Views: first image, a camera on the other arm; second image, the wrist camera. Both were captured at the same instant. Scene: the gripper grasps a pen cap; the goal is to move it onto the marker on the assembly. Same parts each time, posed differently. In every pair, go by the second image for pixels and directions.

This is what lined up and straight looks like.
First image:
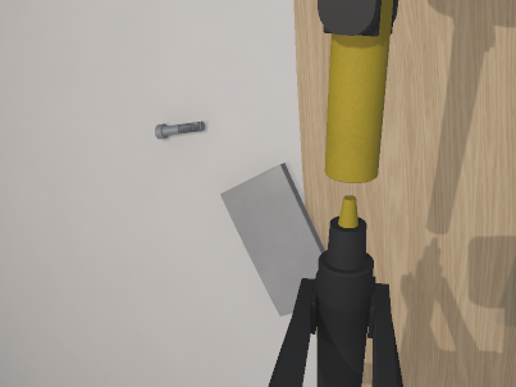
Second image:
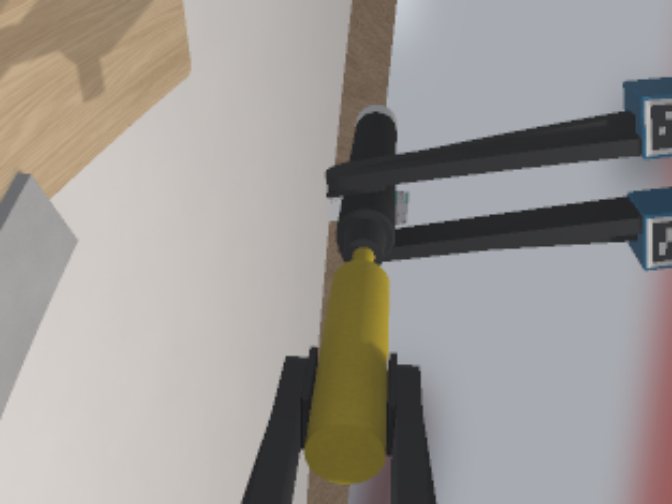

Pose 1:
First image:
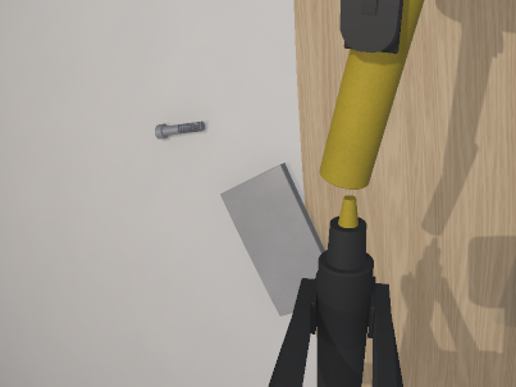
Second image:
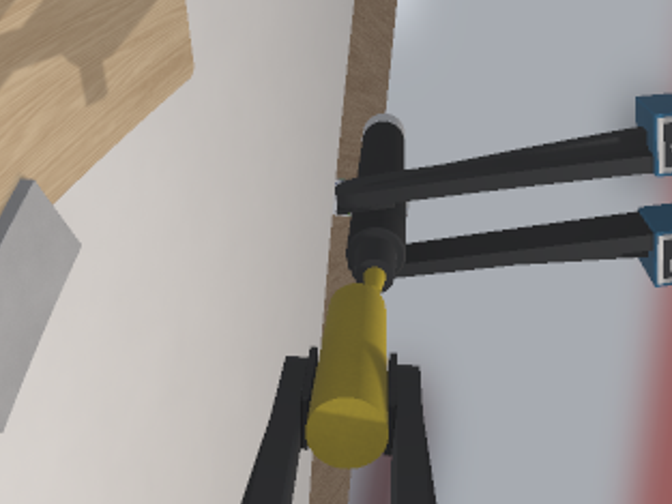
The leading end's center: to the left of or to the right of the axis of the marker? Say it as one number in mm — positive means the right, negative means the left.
-3.4
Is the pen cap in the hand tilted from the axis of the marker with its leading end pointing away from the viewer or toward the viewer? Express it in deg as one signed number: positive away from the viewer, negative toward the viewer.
11
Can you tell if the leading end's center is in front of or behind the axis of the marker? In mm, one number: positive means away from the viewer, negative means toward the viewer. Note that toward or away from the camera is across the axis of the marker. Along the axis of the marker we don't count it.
2.8
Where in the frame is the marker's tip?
[373, 292]

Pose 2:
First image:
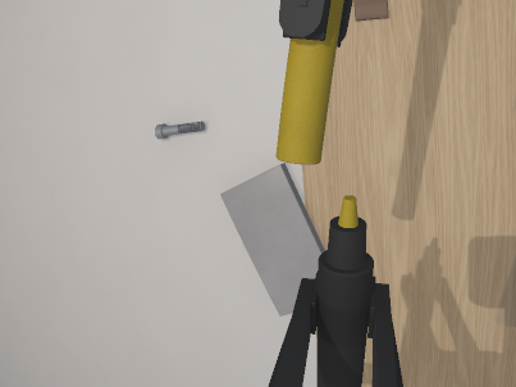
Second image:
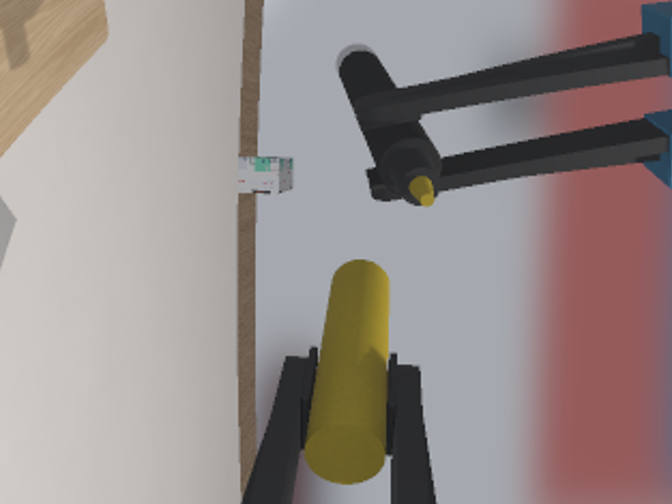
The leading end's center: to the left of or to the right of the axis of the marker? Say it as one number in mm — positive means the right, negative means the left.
-20.1
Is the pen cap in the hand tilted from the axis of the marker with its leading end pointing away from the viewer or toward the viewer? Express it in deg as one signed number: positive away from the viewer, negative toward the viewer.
6
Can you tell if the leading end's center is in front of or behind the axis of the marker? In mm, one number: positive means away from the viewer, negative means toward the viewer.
12.7
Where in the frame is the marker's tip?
[427, 200]

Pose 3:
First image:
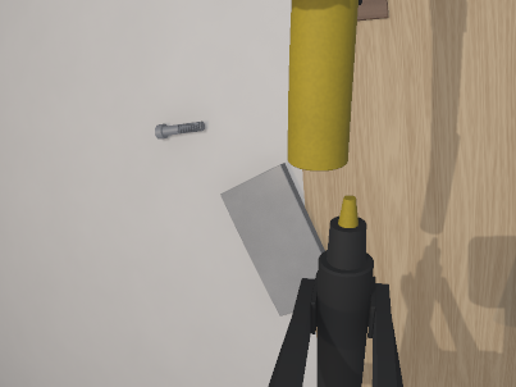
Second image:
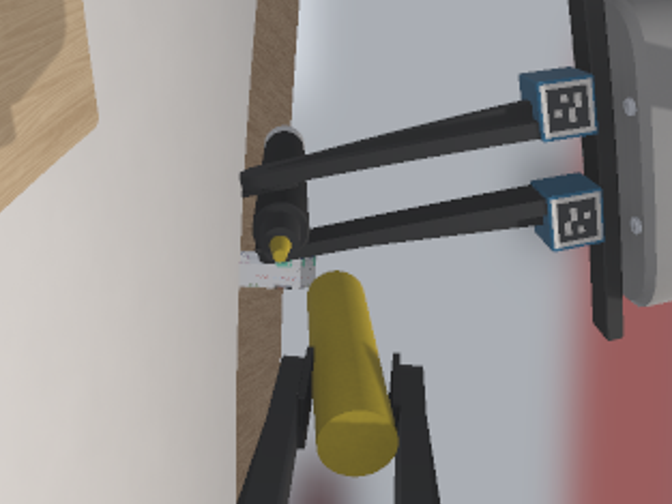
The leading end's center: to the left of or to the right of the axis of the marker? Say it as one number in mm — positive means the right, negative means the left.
12.3
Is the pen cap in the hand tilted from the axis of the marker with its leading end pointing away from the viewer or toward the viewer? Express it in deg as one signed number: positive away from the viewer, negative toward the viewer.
0
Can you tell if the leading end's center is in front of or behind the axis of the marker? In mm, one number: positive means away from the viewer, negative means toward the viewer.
5.3
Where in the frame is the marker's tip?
[279, 256]
